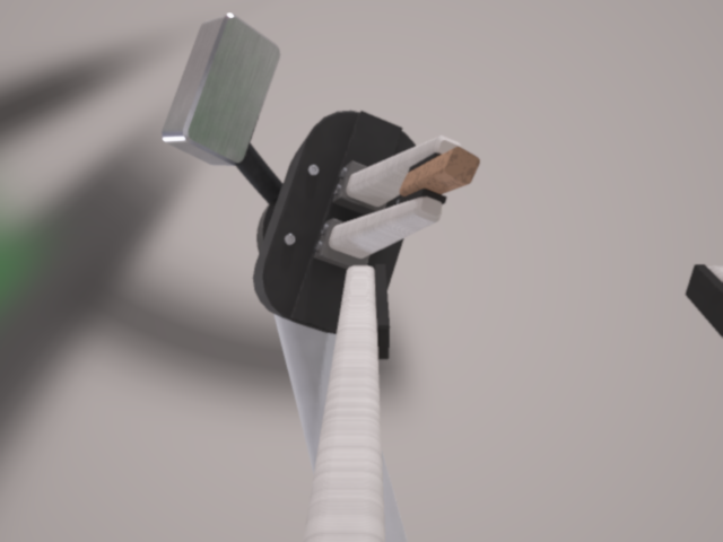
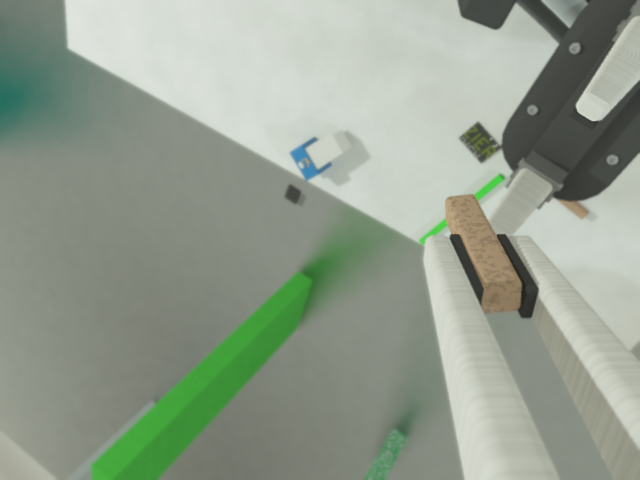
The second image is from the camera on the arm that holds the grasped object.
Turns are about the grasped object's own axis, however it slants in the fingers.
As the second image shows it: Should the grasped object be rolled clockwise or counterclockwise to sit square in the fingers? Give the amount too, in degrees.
7.6 degrees clockwise
